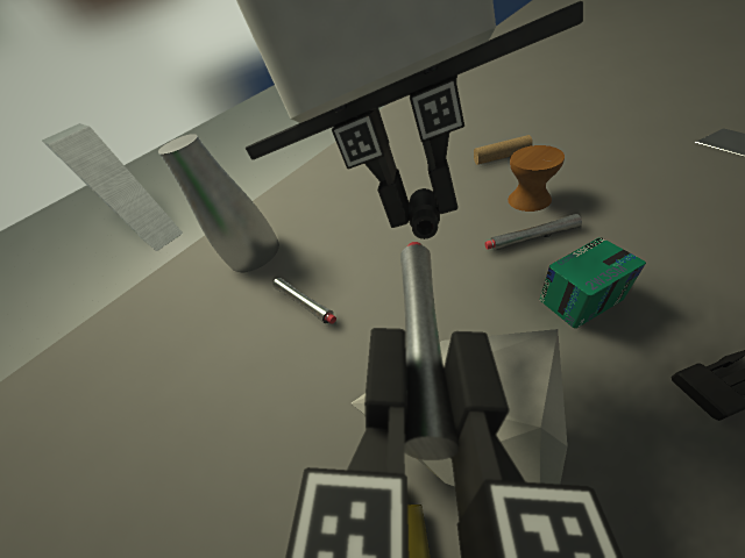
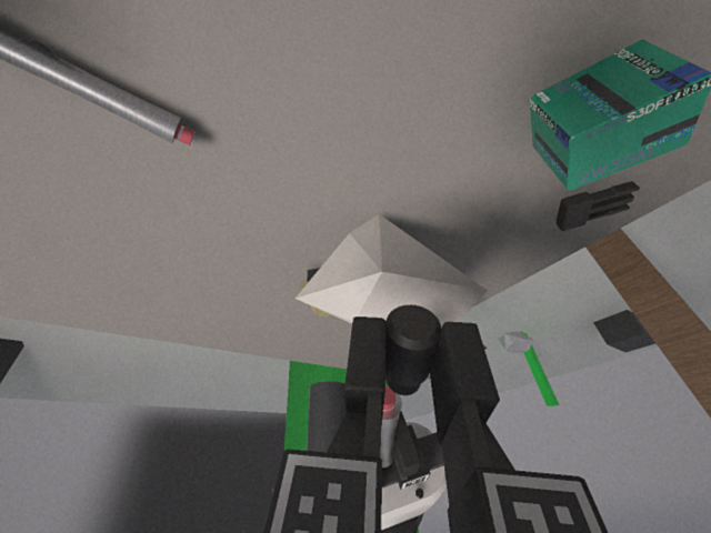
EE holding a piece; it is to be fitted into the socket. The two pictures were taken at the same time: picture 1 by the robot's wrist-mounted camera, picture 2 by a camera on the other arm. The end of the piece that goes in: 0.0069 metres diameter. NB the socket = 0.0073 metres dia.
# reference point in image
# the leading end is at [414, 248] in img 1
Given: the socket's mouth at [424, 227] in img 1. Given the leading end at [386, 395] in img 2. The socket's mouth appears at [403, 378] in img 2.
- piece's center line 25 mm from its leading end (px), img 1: [417, 288]
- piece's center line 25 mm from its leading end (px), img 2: [384, 420]
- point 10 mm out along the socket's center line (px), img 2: [400, 392]
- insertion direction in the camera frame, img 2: [-0.02, -0.74, -0.67]
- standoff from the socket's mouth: 14.3 mm
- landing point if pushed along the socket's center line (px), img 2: [388, 376]
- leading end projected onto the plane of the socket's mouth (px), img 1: [414, 231]

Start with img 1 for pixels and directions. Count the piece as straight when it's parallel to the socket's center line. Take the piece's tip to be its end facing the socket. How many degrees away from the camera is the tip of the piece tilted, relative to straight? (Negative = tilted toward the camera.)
-2°

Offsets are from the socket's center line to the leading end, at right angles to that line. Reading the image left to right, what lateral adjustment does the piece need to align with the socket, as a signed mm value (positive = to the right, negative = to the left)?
+4.6 mm

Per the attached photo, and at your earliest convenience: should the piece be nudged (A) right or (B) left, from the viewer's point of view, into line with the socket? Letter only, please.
A

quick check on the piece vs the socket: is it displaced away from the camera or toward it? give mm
away from the camera, 1.5 mm

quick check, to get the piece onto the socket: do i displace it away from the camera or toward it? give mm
toward the camera, 1.5 mm
